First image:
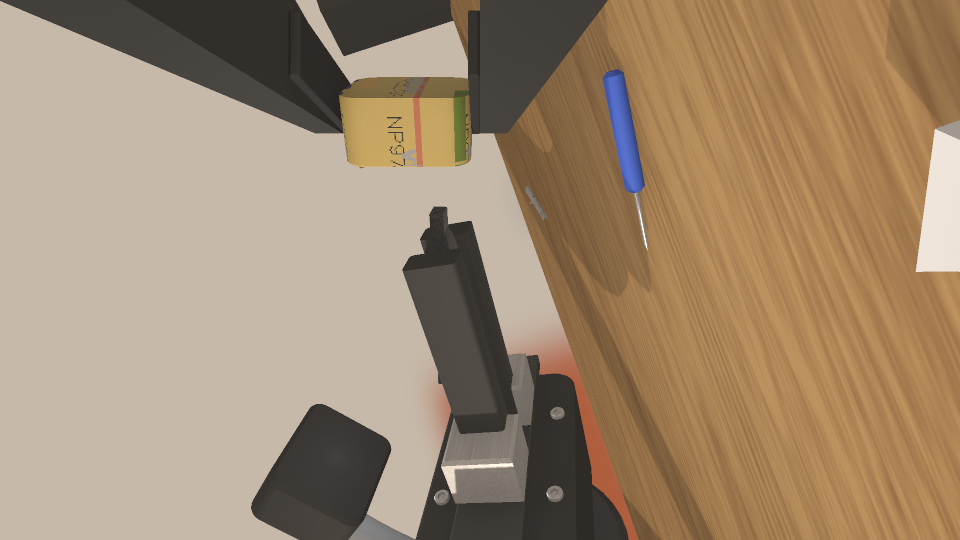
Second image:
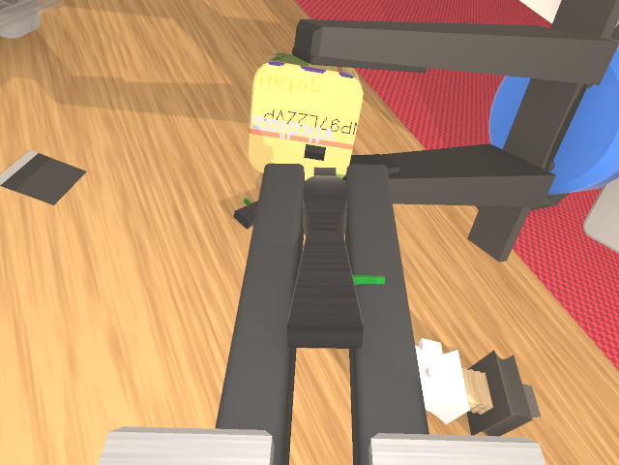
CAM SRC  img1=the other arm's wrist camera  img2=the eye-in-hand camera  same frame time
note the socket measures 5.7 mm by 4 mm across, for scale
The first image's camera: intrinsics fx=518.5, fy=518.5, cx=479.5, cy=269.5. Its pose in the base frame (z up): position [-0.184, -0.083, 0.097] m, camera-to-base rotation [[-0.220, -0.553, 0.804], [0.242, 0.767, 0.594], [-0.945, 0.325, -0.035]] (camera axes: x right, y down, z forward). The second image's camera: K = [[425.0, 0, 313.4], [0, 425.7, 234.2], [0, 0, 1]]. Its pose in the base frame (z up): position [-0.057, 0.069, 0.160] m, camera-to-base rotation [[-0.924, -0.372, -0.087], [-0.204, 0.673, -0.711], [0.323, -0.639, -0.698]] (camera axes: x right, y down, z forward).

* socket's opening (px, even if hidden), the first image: (436, 155)
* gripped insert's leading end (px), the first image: (438, 210)
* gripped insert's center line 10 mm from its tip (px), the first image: (440, 244)
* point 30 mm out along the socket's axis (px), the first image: (440, 258)
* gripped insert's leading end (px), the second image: (324, 173)
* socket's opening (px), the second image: (314, 152)
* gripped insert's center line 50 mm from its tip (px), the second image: (324, 311)
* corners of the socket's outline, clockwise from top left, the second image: (305, 144), (326, 147), (323, 160), (303, 157)
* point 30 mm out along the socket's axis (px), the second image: (311, 200)
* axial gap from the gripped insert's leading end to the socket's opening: 14 mm
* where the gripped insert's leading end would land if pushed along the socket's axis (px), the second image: (325, 154)
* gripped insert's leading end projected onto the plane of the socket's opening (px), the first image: (436, 158)
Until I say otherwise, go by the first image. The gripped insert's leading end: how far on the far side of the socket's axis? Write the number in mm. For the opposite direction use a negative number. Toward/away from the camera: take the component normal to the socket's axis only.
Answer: -3
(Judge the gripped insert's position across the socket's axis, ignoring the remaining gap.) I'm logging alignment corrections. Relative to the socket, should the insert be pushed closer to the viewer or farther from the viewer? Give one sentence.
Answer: It should be pushed farther from the viewer.
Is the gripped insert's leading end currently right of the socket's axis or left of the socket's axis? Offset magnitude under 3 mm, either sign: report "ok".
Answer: ok
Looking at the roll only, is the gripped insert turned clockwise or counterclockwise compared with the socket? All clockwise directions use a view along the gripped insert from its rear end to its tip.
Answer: counterclockwise
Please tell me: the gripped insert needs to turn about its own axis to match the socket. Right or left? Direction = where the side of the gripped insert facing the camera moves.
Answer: right
